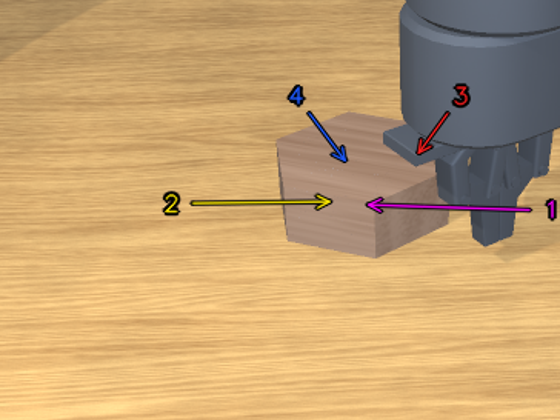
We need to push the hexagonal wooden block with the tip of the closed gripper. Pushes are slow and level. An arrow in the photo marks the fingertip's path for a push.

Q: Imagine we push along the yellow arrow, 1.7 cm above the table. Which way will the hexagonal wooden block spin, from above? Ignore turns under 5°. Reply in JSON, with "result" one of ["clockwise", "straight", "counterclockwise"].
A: {"result": "counterclockwise"}
